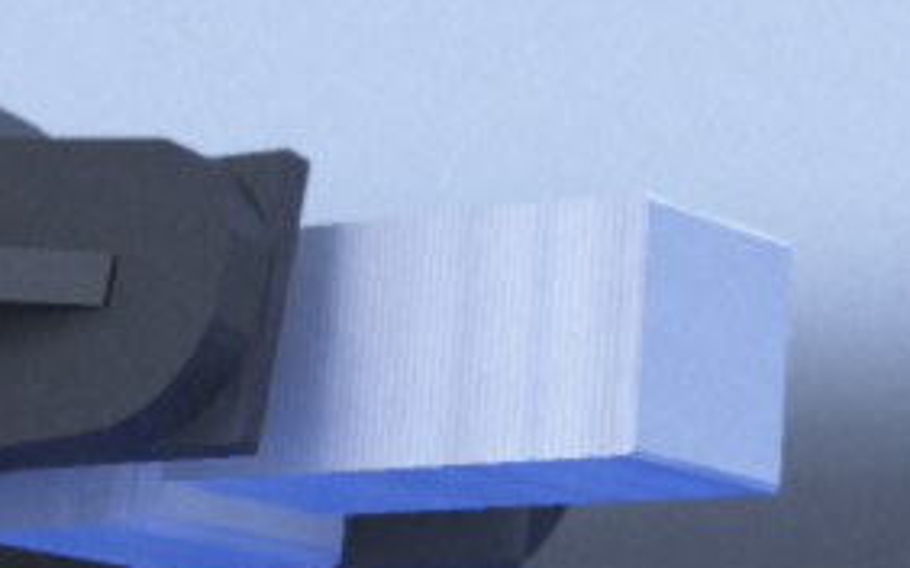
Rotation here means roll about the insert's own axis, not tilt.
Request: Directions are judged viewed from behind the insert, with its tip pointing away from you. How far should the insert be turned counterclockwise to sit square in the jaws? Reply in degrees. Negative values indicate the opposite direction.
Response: 8

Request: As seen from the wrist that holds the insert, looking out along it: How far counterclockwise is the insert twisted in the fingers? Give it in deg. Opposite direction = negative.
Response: -8

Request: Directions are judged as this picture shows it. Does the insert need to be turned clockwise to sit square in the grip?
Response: yes

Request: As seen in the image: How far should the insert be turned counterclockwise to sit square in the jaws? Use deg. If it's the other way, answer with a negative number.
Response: -8
